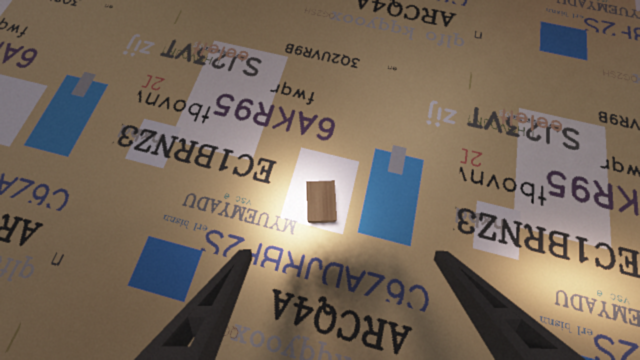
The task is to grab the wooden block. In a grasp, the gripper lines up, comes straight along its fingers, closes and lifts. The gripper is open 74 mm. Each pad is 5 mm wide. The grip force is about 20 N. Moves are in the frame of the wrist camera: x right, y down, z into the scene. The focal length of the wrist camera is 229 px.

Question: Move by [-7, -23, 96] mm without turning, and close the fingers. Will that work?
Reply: Yes.

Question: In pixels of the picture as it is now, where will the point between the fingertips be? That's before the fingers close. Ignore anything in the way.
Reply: [323, 188]

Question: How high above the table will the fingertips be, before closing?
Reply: 22 mm

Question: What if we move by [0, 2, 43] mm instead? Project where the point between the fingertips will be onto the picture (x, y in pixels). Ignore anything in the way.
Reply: [336, 233]

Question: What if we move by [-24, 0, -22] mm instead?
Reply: [272, 277]

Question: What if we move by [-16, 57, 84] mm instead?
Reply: [311, 293]

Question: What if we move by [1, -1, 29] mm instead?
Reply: [339, 234]
